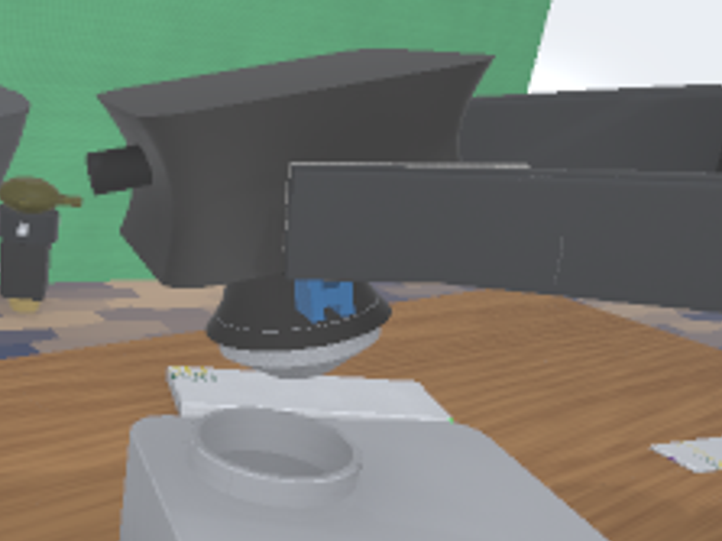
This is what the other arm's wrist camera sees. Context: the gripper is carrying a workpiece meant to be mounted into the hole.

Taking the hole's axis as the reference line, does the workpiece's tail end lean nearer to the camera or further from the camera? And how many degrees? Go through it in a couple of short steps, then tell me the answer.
If it were straight, the workpiece would be seen about 71° from end-on
It's seen about 69° from end-on
Its tail end leans 71 - 69 = 2° nearer to the camera, so its tip points further from the camera
So: 2 deg nearer
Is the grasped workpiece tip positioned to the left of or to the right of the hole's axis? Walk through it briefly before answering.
Tip at (301, 366), hole at (275, 441)
Gap along the axis ≈ 16.8 mm
Pushed straight in, it lands at (287, 443)
Its miss has a component of 11.4 px to the right
Scale that way ≈ 4.9 px/mm
Offset = 11.4 / 4.9 = 2.3 mm
So: right
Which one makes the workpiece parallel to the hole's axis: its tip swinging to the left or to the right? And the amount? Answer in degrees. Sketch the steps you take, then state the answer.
Tip at (301, 366)
50 mm back along its center line: (276, 93)
If it were straight, that would be at (352, 92)
The difference has a component of 74.2 px to the left
At about 5.81 px/mm, that's 74.2 / 5.81 = 12.8 mm
Its tail end leans asin(12.8 / 50) = 15° that way, so its tip points to the right
So: 15 deg left
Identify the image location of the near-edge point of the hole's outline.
(269, 473)
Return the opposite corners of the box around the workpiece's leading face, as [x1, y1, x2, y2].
[267, 354, 336, 379]
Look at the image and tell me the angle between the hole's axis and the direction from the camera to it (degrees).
67
